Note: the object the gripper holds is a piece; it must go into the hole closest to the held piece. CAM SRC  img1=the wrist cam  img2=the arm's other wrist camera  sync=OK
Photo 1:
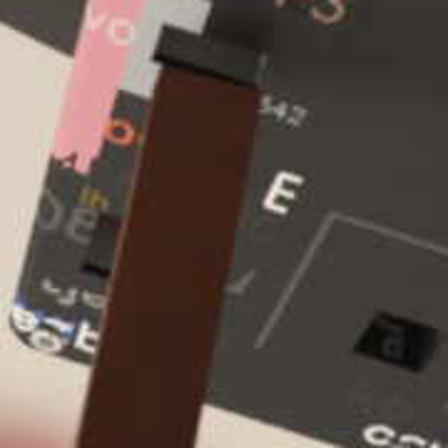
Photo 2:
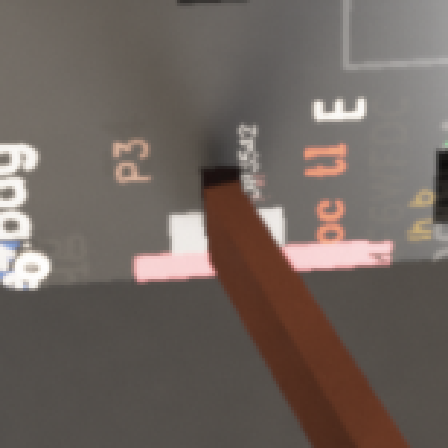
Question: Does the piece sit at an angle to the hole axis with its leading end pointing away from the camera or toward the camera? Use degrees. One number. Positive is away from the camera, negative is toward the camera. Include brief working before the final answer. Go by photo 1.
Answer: Leading end at (207, 86)
30 mm back along its center line: (144, 395)
If it were straight, that would be at (136, 343)
The difference has a component of 60.0 px away from the camera
At about 7.16 px/mm, that's 60.0 / 7.16 = 8.4 mm
Its tail end leans asin(8.4 / 30) = 16° that way, so its leading end points toward the camera
Answer: -16
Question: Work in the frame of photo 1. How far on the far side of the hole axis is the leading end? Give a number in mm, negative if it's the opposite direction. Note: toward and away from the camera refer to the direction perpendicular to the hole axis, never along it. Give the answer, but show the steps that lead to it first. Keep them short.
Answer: Photo 1: leading end at (207, 86), hole at (208, 59)
Photo 2: leading end at (222, 219), hole at (222, 201)
Let g be the gap along the axis, d the offset away from photo 1's camera, and s the offset to the right in photo 1
s ≈ 0.6 mm
In photo 1 it looks 2.3 mm out along the axis: 0.65 g + 0.76 d = 2.3
In photo 2 it looks -0.2 mm across the axis (right is positive): 1.0 d - 0.04 s = -0.2
Solving: g = 3.7 mm, d = -0.2 mm
Answer: -0.2
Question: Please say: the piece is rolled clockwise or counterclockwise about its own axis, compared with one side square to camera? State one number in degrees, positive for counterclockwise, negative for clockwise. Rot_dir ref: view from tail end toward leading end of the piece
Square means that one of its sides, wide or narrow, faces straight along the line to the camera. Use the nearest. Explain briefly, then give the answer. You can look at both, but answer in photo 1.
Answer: Across its leading end, its midline runs from (161, 74) to (253, 98)
Square to the camera, that would run from (161, 77) to (254, 95)
So it's rolled about 7° clockwise
Answer: -7
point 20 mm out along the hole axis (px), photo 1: (164, 214)
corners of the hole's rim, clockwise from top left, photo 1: (163, 22), (269, 57), (252, 95), (150, 61)
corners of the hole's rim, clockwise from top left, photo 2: (199, 167), (242, 164), (245, 234), (203, 237)
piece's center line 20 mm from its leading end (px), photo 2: (285, 325)
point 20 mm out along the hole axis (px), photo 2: (232, 324)
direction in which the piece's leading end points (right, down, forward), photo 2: [-0.37, -0.42, 0.83]
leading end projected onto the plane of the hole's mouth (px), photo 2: (220, 197)
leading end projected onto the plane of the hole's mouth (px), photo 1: (215, 59)
